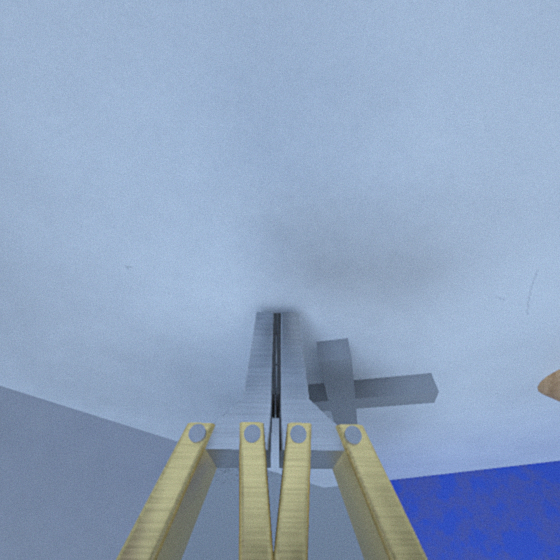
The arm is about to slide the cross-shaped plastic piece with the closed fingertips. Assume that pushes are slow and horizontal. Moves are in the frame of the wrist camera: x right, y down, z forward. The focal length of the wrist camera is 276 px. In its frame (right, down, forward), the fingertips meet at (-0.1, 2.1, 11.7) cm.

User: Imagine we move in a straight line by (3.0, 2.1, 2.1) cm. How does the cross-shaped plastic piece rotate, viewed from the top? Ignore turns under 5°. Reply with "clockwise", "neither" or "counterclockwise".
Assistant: clockwise
